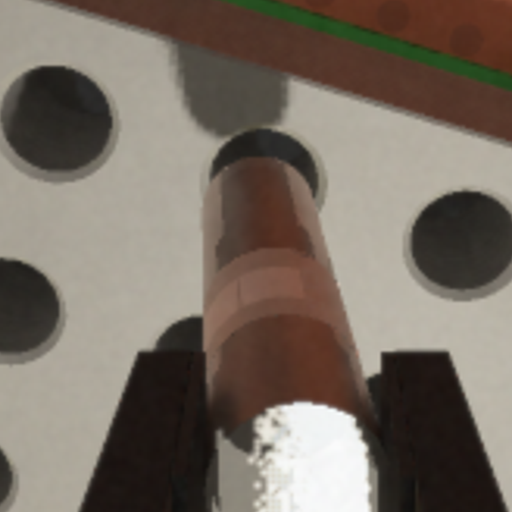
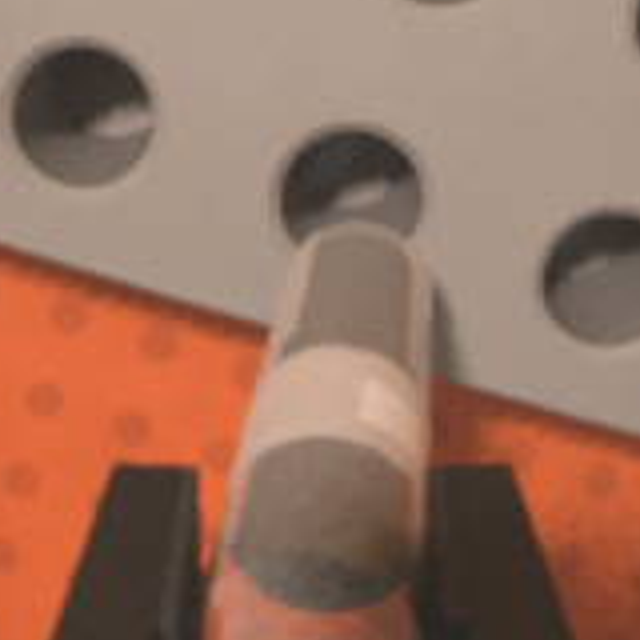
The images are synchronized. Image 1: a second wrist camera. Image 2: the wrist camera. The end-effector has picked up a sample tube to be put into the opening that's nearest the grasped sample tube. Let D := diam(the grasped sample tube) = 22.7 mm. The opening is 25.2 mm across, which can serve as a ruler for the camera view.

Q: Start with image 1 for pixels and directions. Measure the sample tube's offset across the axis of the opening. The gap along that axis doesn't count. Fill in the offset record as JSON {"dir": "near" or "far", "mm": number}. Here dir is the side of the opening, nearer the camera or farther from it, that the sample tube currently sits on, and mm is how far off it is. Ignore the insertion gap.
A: {"dir": "near", "mm": 5.9}
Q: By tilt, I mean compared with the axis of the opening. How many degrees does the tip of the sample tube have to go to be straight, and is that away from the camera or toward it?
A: 3°, toward the camera
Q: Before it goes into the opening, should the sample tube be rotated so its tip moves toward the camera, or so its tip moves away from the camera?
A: It should be rotated so its tip moves toward the camera.
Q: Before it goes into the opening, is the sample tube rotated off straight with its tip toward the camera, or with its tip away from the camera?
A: It's rotated with its tip away from the camera.
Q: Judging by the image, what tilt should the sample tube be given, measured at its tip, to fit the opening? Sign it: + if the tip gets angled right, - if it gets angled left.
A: 4°
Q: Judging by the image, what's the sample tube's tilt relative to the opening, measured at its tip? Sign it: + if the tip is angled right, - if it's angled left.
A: -4°
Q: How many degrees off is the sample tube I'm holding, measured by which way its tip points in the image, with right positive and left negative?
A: -4°
